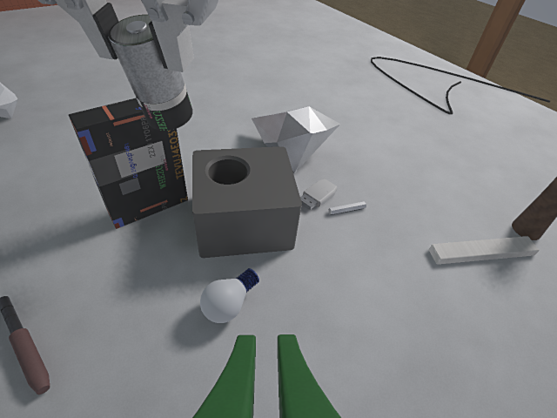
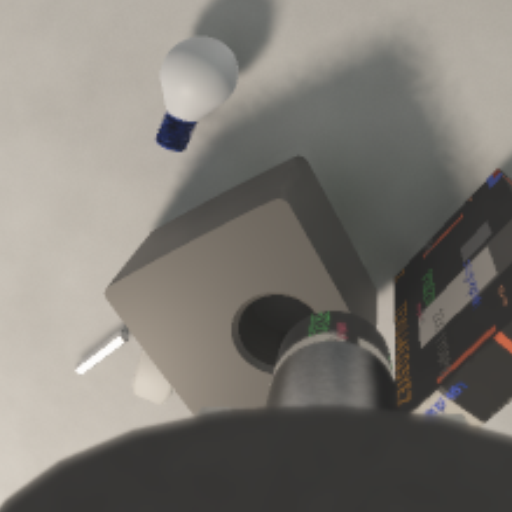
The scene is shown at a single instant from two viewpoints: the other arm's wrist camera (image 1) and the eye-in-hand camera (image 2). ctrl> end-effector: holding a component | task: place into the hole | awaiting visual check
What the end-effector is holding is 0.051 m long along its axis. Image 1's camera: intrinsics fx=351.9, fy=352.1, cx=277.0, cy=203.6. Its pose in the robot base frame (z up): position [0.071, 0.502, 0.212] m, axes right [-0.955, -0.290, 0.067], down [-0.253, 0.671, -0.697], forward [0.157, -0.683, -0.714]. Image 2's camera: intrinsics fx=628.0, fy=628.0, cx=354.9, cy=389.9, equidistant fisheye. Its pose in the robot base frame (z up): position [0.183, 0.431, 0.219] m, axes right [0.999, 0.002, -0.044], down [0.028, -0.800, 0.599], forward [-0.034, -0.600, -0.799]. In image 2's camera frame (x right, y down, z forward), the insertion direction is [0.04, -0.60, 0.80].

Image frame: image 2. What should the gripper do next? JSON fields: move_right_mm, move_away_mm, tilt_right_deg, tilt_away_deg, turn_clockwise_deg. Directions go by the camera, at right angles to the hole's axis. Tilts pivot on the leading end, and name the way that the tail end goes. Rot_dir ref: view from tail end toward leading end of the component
{"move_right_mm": -16.1, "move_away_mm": 30.3, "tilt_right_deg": -1, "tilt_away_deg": 12, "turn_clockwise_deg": 0}
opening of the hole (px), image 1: [227, 169]
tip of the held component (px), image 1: [170, 115]
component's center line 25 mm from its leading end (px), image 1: [155, 76]
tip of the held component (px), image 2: [334, 364]
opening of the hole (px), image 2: [279, 335]
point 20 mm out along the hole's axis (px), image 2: [269, 370]
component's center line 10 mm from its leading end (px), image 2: [333, 382]
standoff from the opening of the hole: 54 mm
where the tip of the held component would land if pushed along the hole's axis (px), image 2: [347, 263]
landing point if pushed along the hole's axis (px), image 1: [182, 184]
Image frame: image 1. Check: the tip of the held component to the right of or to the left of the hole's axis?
left
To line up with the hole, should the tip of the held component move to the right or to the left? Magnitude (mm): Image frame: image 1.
32 mm right
